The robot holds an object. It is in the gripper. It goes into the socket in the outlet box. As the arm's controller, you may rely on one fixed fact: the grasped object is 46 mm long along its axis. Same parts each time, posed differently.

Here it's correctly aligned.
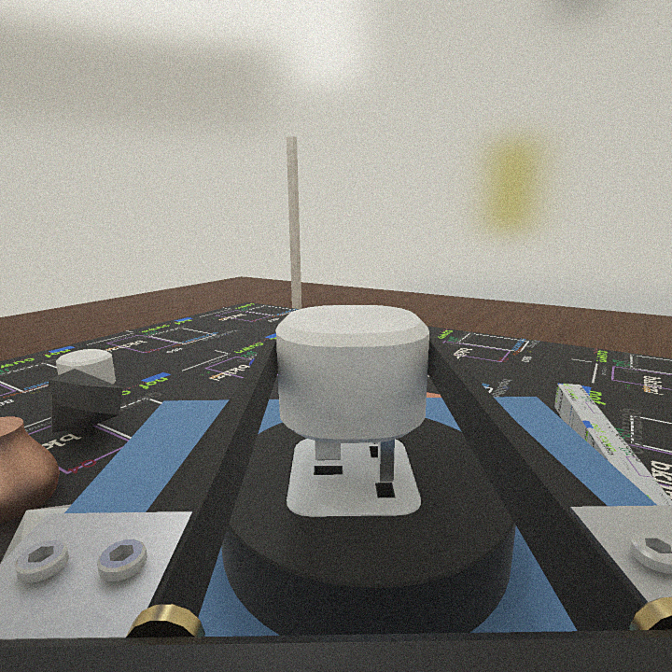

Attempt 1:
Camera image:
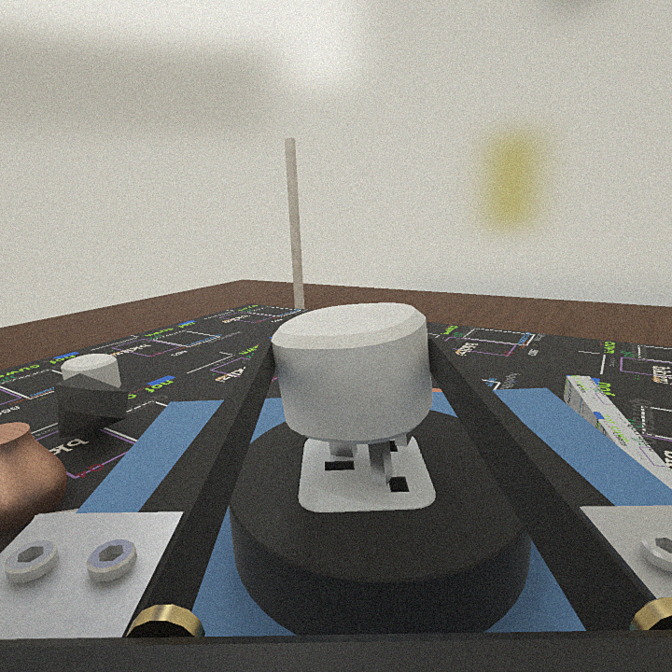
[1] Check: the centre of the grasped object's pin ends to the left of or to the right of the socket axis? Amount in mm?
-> right, 0.9 mm
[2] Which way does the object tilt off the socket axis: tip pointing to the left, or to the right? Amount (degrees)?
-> right, 6°
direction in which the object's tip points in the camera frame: [0.14, 0.96, 0.26]

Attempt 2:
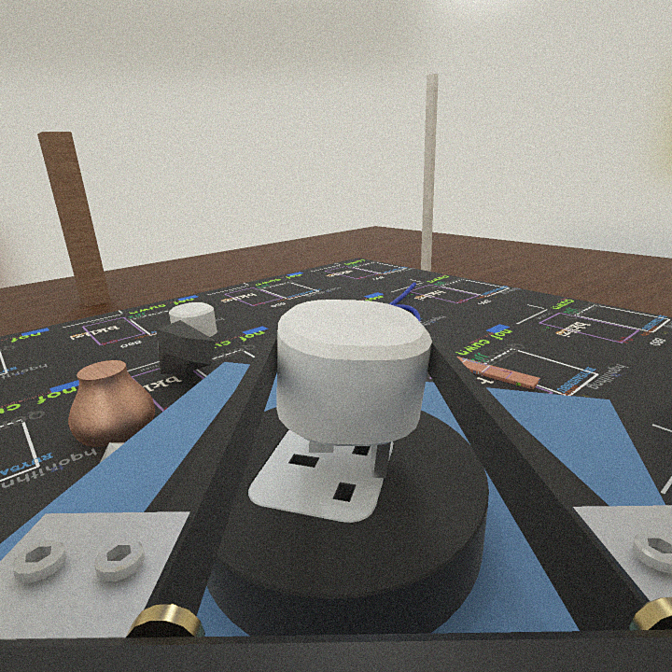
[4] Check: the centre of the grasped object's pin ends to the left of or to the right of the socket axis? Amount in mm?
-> right, 6.0 mm
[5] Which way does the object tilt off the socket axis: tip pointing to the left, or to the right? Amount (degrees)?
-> left, 6°
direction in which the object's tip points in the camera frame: [-0.07, 0.92, 0.39]

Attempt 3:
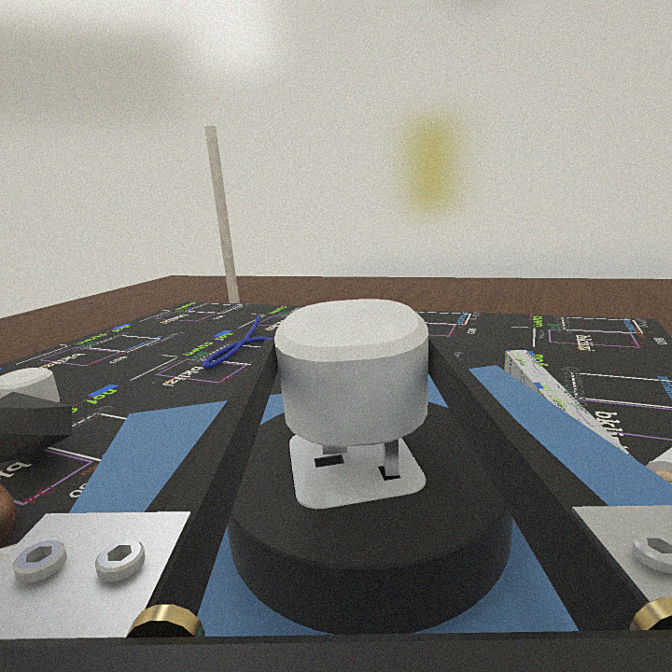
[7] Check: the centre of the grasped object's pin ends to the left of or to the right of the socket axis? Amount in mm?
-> right, 2.2 mm
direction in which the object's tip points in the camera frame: [0.07, 0.92, 0.39]

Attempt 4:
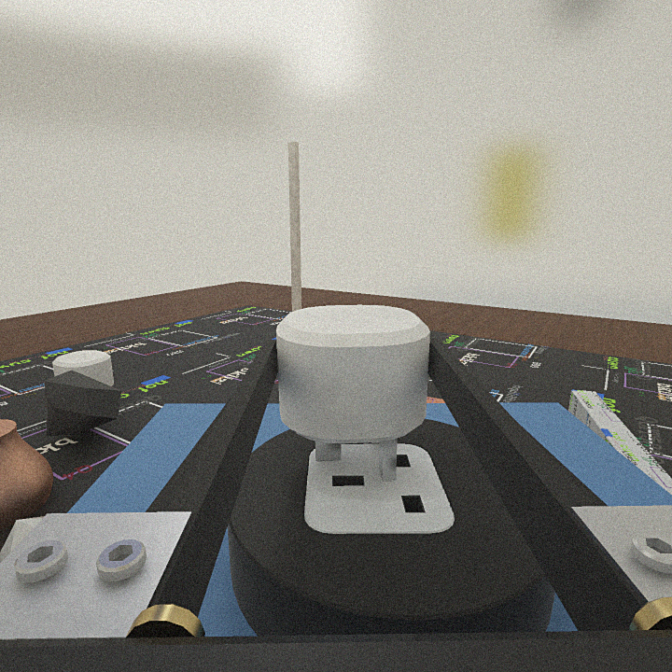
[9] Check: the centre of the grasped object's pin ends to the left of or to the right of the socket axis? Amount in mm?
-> left, 6.9 mm
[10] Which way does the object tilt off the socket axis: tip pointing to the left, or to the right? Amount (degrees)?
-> 0°
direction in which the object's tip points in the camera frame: [0.01, 0.96, 0.26]

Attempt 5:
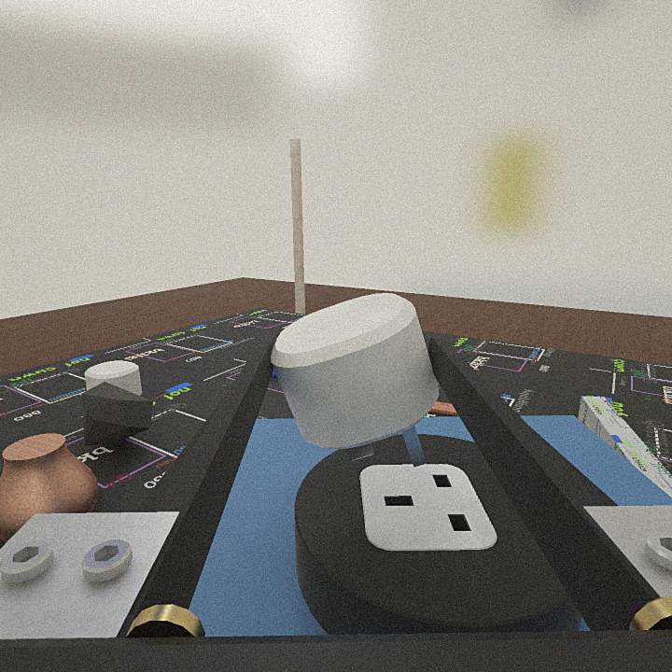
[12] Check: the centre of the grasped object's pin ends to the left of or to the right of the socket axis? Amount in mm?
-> left, 12.7 mm
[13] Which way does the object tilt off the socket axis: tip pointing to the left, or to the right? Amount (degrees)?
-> right, 17°
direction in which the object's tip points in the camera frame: [0.32, 0.89, 0.32]

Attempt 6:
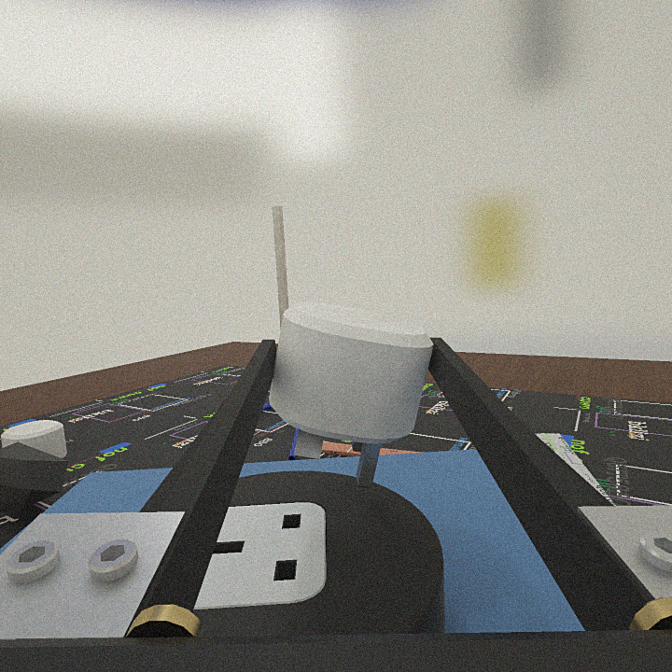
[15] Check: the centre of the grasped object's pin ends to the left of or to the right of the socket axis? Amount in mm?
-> right, 23.8 mm
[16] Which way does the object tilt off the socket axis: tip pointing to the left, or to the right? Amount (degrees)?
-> left, 13°
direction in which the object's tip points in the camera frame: [-0.19, 0.96, 0.18]

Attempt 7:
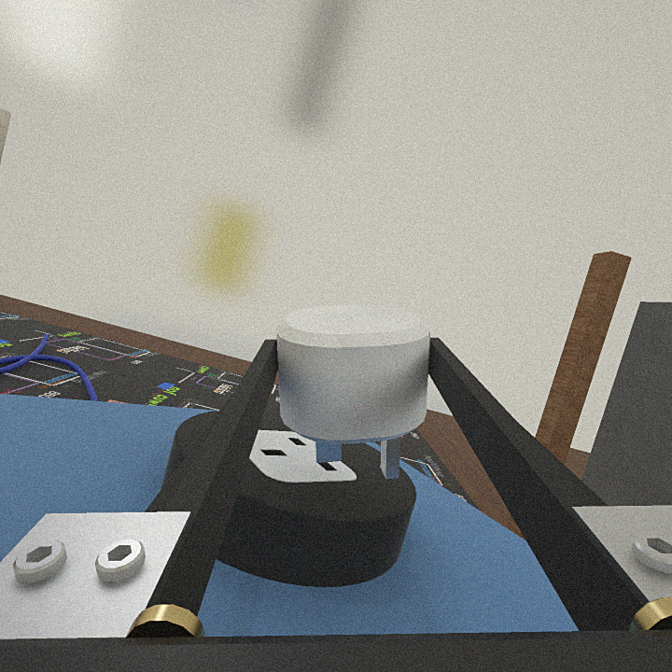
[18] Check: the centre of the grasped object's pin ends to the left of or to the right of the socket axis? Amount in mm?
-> right, 20.7 mm
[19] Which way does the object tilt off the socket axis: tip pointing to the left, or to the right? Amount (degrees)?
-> right, 15°
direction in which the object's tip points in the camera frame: [0.01, 0.96, 0.26]
